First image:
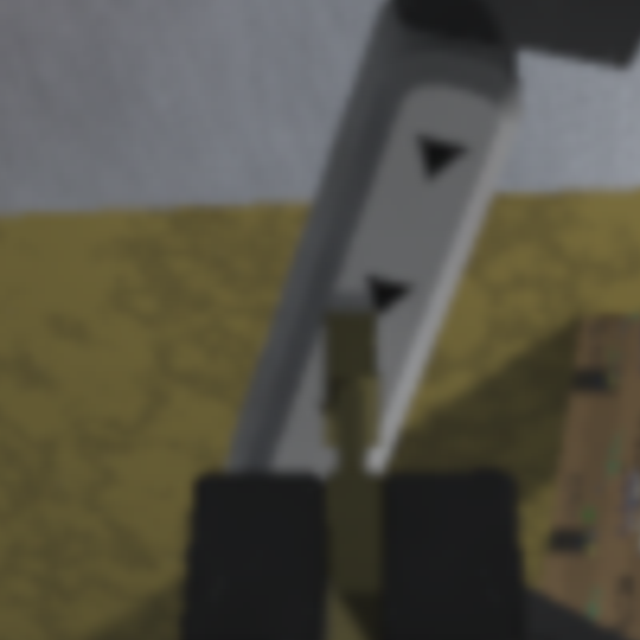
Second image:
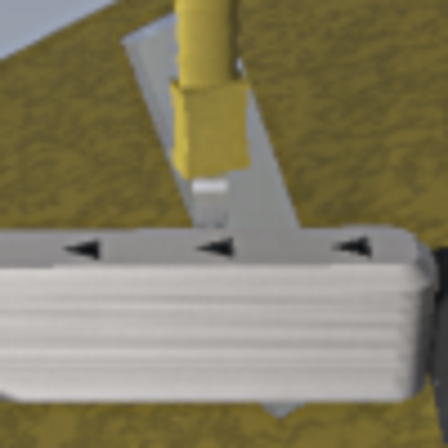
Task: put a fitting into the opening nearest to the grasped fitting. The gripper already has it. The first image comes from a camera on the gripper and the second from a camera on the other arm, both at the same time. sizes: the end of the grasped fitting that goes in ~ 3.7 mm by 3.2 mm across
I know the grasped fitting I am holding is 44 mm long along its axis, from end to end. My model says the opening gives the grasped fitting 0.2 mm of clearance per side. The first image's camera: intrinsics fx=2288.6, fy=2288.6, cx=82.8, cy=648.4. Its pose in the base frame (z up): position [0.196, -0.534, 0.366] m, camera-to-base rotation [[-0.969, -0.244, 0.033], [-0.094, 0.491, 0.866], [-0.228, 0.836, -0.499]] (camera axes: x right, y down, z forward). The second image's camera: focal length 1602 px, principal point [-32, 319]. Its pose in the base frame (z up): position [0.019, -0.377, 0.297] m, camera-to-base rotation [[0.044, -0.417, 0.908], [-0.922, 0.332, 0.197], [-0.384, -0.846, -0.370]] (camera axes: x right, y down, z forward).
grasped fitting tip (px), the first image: [350, 299]
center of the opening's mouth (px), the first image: [386, 293]
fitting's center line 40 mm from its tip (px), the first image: [354, 587]
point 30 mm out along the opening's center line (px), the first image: [391, 487]
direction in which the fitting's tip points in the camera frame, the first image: [0.08, -0.68, 0.73]
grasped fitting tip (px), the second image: [213, 223]
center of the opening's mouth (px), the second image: [220, 247]
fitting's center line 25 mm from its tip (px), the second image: [207, 11]
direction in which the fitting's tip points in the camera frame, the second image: [0.10, 0.85, 0.51]
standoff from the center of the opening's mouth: 1.3 mm
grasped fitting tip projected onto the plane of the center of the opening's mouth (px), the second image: [212, 234]
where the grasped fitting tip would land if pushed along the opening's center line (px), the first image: [350, 291]

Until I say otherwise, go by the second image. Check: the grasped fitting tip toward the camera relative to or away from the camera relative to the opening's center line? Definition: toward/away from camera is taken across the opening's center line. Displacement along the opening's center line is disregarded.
away

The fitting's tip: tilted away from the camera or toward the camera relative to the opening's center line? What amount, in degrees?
away, 1°

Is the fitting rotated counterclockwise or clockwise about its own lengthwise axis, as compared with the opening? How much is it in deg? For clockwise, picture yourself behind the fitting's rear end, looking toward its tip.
Hard to tell from this view: probably between 11° clockwise and 27° counterclockwise. A closer look or another angle would help.

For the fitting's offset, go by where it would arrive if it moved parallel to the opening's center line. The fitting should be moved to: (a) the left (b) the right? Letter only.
b

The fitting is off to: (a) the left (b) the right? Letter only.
a

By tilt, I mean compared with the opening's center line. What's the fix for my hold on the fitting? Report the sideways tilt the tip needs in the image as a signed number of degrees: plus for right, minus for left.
-2°

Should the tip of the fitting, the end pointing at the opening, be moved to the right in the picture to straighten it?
No
